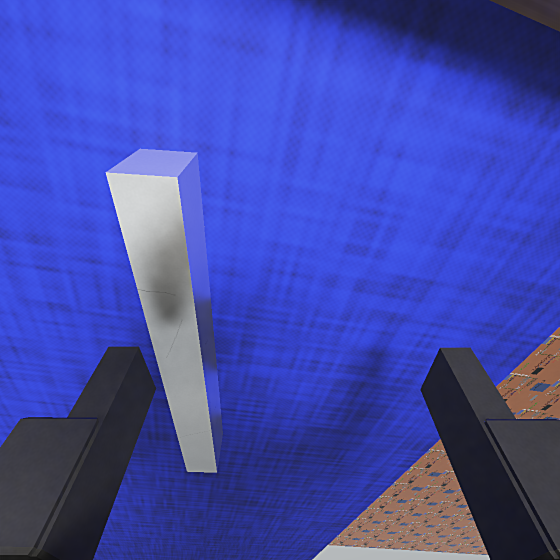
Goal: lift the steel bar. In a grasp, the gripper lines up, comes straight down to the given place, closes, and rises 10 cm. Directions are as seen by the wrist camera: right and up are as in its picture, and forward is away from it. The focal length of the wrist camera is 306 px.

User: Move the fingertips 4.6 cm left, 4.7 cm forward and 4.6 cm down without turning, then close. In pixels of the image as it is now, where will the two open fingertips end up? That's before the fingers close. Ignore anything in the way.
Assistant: (98, 430) and (292, 431)

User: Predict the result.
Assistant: The fingers miss it, and close on air.

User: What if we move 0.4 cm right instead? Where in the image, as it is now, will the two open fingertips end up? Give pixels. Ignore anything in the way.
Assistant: (161, 366) and (440, 367)

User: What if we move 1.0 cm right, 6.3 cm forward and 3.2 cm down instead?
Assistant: (215, 391) and (392, 392)
